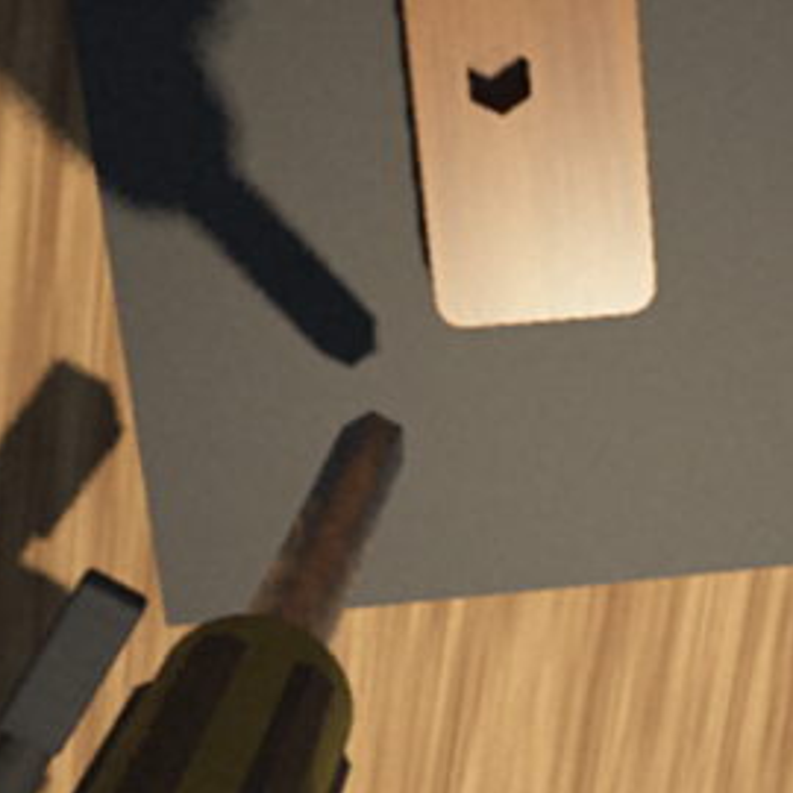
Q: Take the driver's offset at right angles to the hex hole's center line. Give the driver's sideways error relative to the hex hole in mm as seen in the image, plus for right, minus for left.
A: -17.9 mm
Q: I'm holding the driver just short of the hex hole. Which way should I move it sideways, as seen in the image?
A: Right.
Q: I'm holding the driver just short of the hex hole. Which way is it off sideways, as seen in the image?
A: Left.
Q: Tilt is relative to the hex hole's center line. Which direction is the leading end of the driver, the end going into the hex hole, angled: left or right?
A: right
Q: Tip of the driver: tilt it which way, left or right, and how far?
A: 7° to the left
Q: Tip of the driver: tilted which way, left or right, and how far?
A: 7° to the right
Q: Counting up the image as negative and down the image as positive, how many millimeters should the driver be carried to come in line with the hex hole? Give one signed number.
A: -43.5 mm
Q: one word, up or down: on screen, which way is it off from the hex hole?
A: down
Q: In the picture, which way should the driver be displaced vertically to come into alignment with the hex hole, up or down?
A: Up
